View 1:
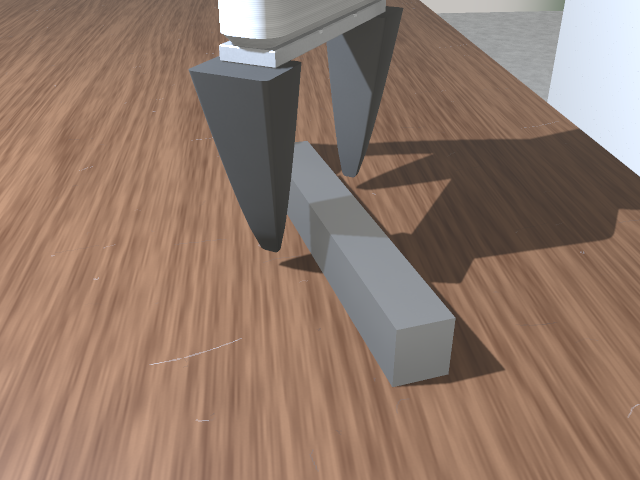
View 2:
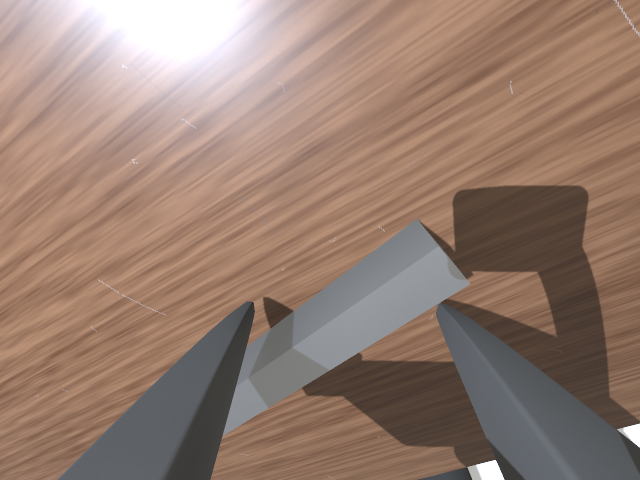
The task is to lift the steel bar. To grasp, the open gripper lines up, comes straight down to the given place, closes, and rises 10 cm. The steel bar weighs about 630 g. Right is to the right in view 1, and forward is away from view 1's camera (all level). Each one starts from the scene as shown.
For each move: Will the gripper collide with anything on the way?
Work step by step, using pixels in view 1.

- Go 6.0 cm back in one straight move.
Path of the gripper's tip: (314, 209) to (313, 279)
Height above the table: 0.9 cm to 0.9 cm
After 4.0 cm, a finger hits the steel bar at (339, 179).
Answer: Yes.

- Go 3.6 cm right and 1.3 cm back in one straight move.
Path of the gripper's tip: (314, 209) to (394, 222)
Height above the table: 0.9 cm to 0.9 cm
After 1.8 cm, a finger hits the steel bar at (326, 228).
Answer: Yes.

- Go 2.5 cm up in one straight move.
Path of the gripper's tip: (314, 209) to (314, 159)
Height above the table: 0.9 cm to 3.4 cm
Nothing is in the way.
Answer: No.
